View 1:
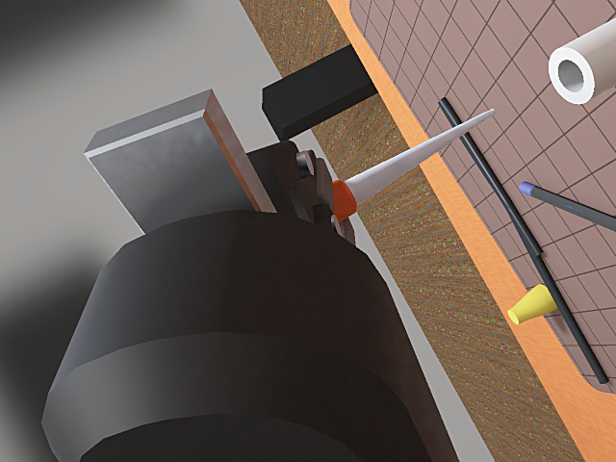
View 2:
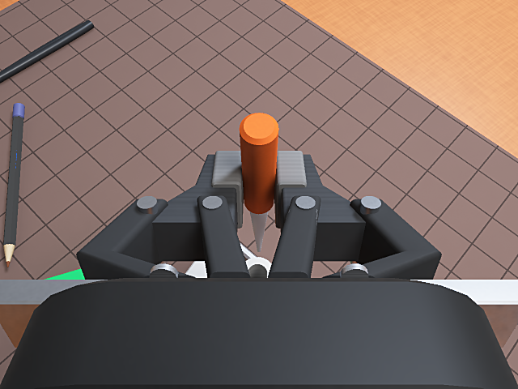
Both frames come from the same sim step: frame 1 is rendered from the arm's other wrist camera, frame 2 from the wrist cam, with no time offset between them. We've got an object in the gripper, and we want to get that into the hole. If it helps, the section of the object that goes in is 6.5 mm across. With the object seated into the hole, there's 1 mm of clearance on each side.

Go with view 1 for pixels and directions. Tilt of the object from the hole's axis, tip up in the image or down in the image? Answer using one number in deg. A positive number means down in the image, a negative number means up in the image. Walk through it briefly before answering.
Tip at (493, 111)
30 mm back along its center line: (387, 172)
If it were straight, that would be at (386, 168)
The difference has a component of 3.2 px down in the image
At about 4.26 px/mm, that's 3.2 / 4.26 = 0.8 mm
Its tail end leans asin(0.8 / 30) = 2° that way, so its tip points up in the image
So: -2

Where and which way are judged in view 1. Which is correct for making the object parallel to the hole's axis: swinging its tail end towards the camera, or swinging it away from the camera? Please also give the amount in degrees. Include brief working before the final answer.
Tip at (493, 111)
30 mm back along its center line: (387, 172)
If it were straight, that would be at (386, 168)
The difference has a component of 1.1 px away from the camera
At about 1.25 px/mm, that's 1.1 / 1.25 = 0.9 mm
Its tail end leans asin(0.9 / 30) = 2° that way, so its tip points towards the camera
So: Towards, 2°

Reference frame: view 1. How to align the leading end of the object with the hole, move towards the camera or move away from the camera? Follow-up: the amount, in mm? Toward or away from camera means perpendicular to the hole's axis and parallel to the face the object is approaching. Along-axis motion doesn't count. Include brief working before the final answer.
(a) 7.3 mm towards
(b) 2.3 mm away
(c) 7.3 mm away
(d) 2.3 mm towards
View 1: tip at (493, 111), hole at (570, 76)
View 2: tip at (258, 250), hole at (257, 273)
Let g be the gap along the axis, d the offset away from view 1's camera, and s the offset downward in view 1
s ≈ -1.5 mm
In view 1 it looks 17.6 mm out along the axis: 0.81 g + 0.59 d = 17.6
In view 2 it looks -0.4 mm across the axis (right is positive): -0.66 d - 0.75 s = -0.4
Solving: g = 20.0 mm, d = 2.3 mm
So: d

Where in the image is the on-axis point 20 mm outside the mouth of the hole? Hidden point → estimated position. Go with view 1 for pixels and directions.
(501, 113)

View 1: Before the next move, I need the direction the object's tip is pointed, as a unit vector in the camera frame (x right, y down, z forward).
[0.86, -0.50, 0.09]

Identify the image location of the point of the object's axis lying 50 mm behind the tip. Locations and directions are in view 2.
(258, 186)

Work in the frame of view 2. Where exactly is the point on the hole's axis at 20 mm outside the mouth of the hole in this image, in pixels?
(259, 257)

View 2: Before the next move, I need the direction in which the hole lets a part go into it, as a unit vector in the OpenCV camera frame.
[-0.04, 0.46, 0.89]

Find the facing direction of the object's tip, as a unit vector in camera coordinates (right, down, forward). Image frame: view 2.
[0.00, 0.47, 0.89]

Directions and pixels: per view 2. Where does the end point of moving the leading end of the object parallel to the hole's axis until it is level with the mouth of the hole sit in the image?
(257, 267)

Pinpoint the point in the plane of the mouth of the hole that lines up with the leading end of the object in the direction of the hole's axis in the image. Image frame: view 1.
(562, 73)

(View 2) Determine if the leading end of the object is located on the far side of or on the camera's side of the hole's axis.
Far side
